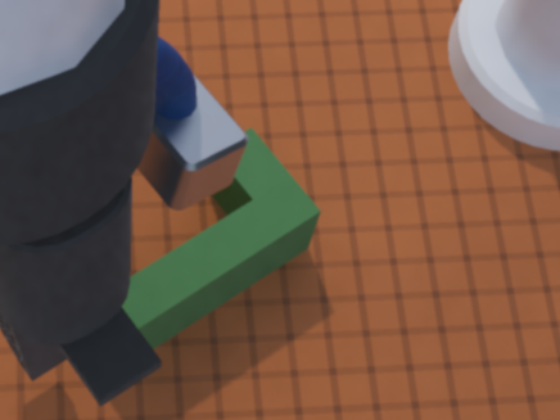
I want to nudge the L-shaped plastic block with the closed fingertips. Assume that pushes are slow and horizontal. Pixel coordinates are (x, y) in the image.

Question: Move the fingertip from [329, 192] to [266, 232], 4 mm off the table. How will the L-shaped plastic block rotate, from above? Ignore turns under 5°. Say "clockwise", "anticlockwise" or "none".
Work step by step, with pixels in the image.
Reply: In the image, it goes mostly left.
The center of mass is at [216, 252]. Projected to the push's height, it's at [214, 265].
The push's line passes through the center of mass.
Pushing left, through the center of mass, slides it with almost no turn.
Answer: none
